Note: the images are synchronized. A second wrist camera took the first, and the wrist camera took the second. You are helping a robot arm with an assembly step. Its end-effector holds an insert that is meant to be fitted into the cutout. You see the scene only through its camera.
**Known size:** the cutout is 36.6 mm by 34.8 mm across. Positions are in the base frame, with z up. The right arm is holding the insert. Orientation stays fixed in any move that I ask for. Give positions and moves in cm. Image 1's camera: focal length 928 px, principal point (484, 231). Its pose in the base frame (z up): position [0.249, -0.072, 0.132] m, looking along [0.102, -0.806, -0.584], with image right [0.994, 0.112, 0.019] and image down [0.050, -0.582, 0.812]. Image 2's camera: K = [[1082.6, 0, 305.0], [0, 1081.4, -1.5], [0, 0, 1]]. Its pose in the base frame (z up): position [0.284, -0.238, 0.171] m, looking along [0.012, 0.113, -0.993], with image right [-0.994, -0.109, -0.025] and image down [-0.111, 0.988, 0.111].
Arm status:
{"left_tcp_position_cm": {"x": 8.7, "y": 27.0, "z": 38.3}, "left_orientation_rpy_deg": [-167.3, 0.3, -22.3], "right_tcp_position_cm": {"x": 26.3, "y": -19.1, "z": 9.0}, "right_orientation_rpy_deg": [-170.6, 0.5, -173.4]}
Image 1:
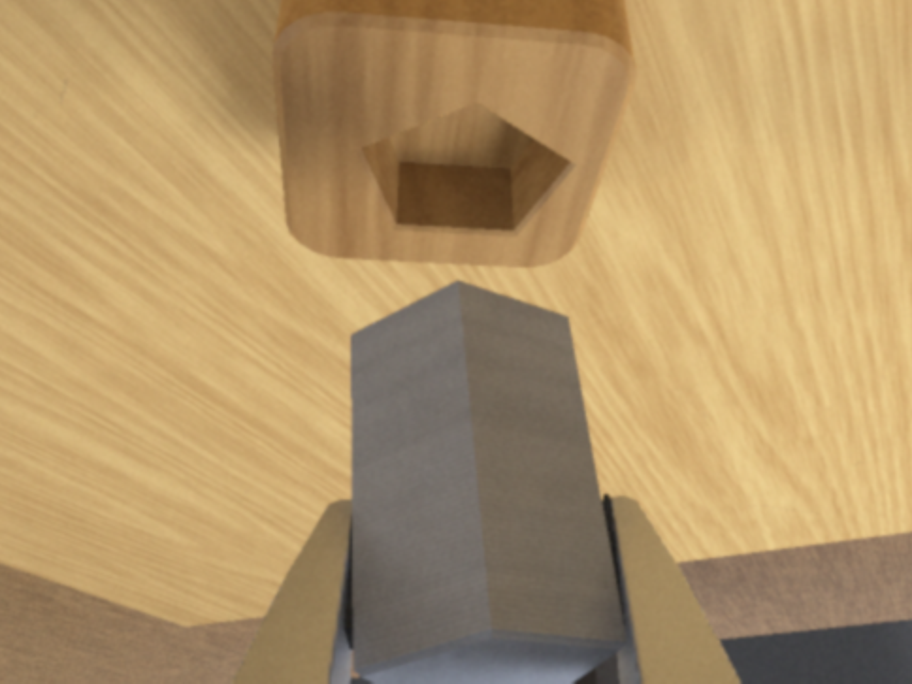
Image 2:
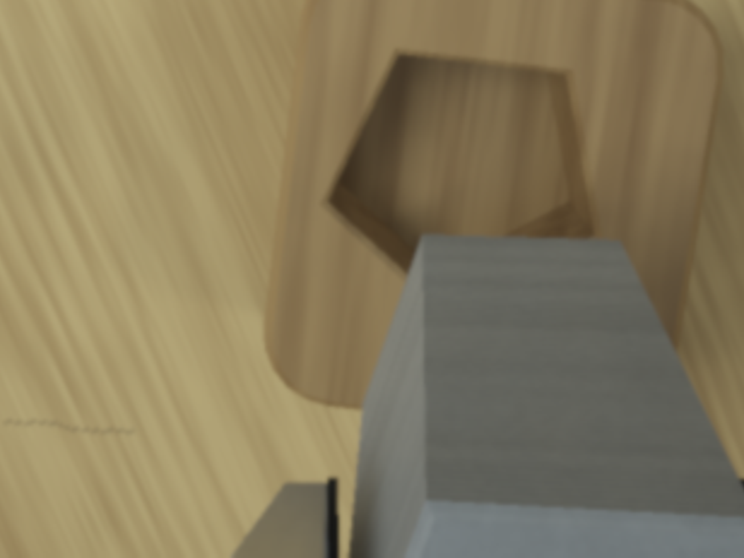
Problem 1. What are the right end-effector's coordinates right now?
{"x": 26.3, "y": -19.1, "z": 9.0}
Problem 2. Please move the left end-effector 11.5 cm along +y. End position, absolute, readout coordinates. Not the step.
{"x": 8.7, "y": 38.5, "z": 38.3}
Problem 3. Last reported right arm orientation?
[-170.6, 0.5, -173.4]
